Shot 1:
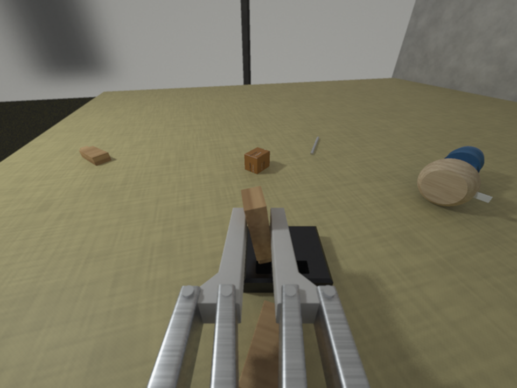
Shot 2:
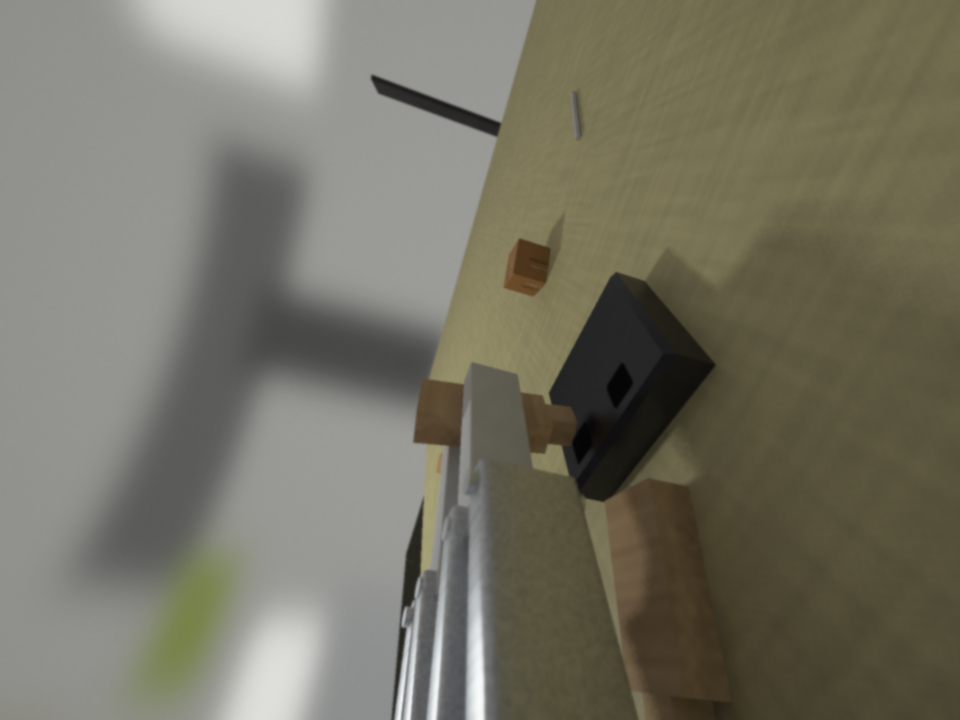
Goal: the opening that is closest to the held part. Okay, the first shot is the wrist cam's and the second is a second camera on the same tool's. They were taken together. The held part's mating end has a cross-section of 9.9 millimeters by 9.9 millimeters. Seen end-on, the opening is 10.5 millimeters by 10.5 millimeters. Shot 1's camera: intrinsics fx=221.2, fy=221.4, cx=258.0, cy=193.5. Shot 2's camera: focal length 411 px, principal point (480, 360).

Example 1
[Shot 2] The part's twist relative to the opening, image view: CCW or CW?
CCW
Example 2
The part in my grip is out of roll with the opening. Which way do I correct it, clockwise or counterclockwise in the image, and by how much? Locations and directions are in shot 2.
Clockwise, by 8°.
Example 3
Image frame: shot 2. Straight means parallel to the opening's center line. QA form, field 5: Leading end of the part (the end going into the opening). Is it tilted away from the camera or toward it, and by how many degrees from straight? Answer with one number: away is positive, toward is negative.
-6°
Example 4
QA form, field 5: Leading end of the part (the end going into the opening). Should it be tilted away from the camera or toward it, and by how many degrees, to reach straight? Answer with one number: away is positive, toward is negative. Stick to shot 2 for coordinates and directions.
6°
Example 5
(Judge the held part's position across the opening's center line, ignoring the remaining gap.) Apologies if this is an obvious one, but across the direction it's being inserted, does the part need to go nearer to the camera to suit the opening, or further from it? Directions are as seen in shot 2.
nearer
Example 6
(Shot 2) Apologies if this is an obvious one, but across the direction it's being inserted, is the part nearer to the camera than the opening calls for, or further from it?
further
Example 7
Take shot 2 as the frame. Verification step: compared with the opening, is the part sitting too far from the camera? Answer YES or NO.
YES
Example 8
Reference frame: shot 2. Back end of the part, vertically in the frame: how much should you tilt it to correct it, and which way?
6°, up
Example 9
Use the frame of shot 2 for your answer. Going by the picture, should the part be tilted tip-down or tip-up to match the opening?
tip-down
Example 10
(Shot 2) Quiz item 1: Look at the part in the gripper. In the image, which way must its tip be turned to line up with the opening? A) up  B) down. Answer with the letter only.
B
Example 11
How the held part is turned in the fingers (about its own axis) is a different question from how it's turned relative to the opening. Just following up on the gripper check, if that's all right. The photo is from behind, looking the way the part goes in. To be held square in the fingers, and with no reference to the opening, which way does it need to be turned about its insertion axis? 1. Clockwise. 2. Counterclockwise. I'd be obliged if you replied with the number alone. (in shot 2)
1
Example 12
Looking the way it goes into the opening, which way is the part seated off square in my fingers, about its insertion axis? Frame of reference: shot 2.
Counterclockwise
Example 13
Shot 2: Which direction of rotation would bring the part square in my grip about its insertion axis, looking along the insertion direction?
Clockwise
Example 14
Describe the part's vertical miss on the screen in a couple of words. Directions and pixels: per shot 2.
Too far up
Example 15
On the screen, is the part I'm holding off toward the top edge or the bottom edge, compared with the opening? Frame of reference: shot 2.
top
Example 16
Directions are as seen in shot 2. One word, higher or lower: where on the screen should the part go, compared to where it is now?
lower
